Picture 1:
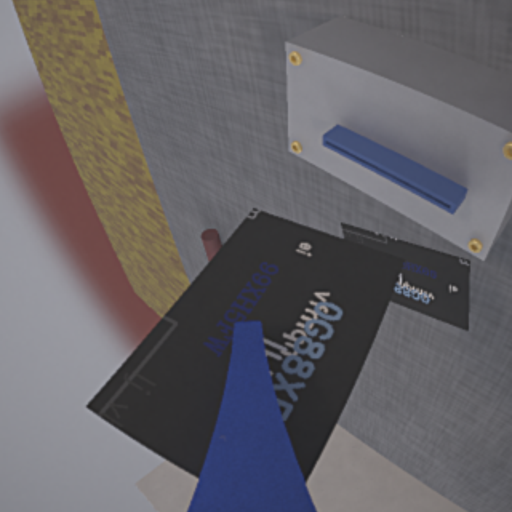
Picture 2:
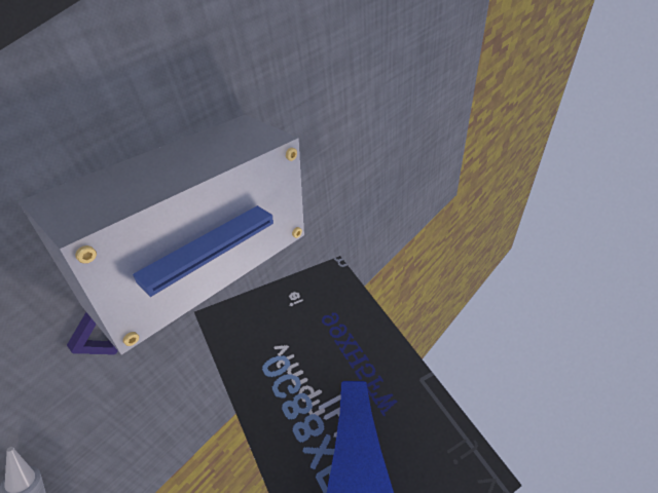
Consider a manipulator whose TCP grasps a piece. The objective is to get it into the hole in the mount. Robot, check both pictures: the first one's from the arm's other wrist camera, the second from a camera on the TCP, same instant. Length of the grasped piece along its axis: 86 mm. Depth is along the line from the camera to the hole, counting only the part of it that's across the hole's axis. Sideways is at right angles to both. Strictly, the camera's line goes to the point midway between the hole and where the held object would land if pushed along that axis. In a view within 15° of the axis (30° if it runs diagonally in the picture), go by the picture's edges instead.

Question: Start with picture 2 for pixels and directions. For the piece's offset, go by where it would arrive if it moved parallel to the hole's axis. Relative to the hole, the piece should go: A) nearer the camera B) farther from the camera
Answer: B
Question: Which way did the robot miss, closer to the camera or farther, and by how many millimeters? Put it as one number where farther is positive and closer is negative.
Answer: -4.4 mm
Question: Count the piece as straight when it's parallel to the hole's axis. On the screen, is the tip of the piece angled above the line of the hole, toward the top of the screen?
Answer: Yes
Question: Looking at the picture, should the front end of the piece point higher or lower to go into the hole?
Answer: lower
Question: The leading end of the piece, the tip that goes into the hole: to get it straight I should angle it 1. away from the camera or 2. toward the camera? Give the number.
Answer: 2
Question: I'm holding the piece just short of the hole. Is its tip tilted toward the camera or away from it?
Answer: Away from the camera.
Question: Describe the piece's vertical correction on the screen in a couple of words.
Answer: Move it down
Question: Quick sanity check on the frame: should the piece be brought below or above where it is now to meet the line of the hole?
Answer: Below
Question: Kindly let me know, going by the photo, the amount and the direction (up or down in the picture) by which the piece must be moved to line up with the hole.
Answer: Down, 3.3 mm
